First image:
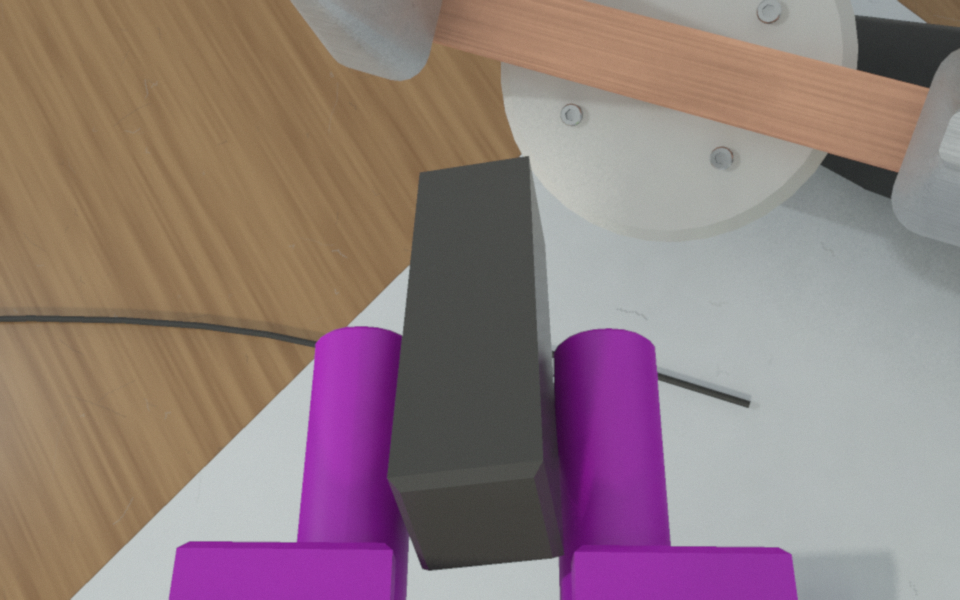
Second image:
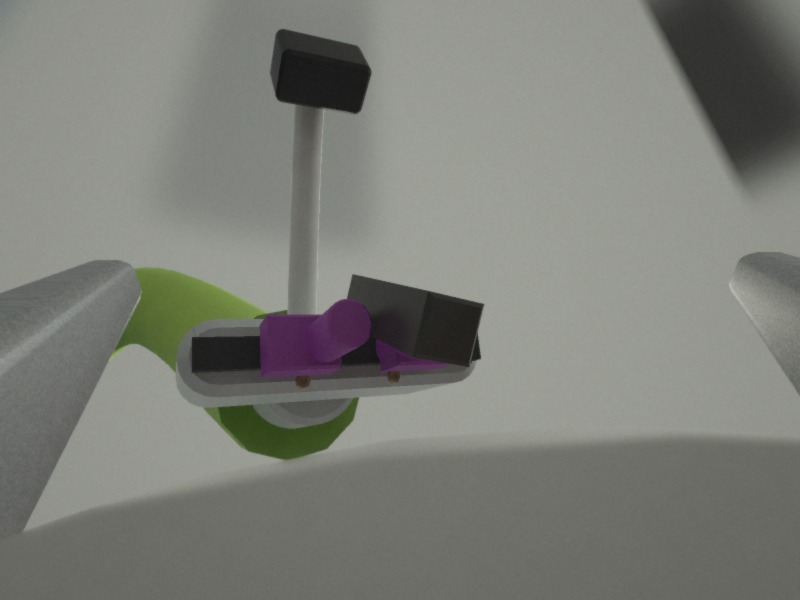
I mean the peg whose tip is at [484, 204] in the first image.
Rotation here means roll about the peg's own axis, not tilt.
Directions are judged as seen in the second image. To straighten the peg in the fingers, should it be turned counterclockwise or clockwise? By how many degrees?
11° counterclockwise
